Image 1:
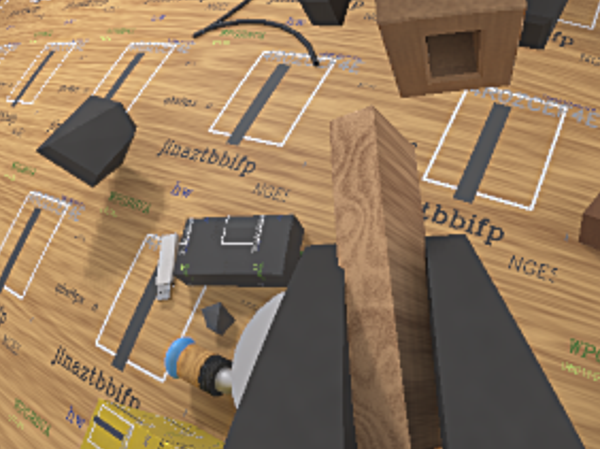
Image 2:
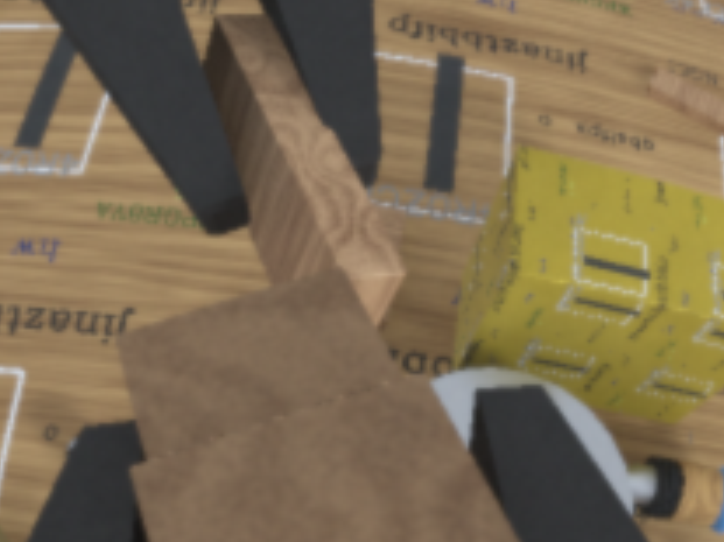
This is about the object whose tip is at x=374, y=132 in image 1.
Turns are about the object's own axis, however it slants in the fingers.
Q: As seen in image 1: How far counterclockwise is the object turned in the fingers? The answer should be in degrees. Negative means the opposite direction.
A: 23
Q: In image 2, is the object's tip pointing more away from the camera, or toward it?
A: toward
